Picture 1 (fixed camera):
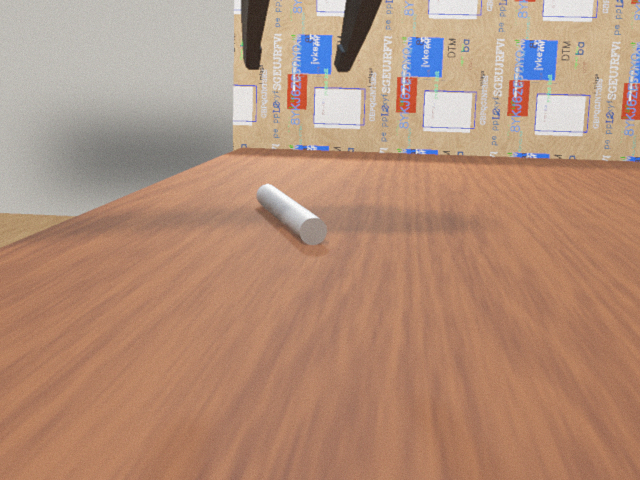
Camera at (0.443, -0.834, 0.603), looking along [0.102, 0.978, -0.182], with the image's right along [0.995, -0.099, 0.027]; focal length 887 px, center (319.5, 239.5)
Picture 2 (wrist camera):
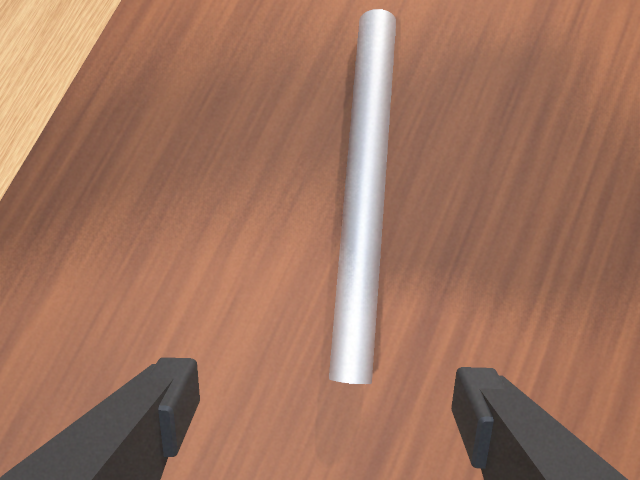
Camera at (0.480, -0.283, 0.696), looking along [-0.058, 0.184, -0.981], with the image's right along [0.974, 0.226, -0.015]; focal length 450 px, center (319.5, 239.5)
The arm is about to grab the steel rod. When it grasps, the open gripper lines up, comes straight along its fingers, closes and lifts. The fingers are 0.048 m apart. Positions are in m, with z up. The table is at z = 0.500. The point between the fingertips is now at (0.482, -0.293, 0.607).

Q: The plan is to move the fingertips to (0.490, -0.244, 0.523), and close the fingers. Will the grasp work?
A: No.

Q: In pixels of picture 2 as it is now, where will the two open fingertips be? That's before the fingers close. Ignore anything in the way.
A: (310, 232) and (433, 235)

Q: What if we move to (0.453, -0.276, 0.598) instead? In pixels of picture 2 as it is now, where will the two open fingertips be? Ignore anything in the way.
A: (102, 264) and (320, 270)

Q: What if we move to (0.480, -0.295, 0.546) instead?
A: (243, 362) and (392, 367)
